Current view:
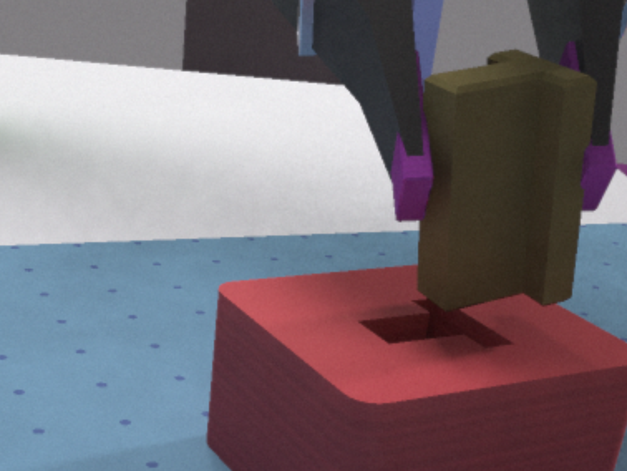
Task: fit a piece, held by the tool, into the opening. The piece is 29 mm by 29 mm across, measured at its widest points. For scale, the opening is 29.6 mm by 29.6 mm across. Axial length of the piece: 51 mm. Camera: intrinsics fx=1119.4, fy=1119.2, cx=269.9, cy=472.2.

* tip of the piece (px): [483, 291]
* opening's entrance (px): [425, 325]
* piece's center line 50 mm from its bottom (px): [498, 76]
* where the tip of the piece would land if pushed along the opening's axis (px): [478, 317]
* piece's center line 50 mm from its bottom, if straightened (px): [528, 73]
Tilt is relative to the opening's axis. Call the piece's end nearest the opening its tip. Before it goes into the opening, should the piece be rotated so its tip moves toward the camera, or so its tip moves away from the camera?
It should be rotated so its tip moves toward the camera.
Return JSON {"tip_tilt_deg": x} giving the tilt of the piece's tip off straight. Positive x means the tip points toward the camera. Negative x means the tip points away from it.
{"tip_tilt_deg": -6}
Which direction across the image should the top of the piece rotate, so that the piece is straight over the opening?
Right
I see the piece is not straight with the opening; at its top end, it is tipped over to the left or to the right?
It is tipped to the left.
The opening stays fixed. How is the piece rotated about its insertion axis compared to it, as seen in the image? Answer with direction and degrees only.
clockwise 4 degrees
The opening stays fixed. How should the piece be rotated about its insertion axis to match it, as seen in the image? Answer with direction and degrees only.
counterclockwise 4 degrees
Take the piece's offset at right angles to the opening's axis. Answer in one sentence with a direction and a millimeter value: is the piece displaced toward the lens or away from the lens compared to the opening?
It is displaced 11.2 mm away from the lens.
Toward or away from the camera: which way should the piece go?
Toward the camera
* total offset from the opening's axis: 16.3 mm
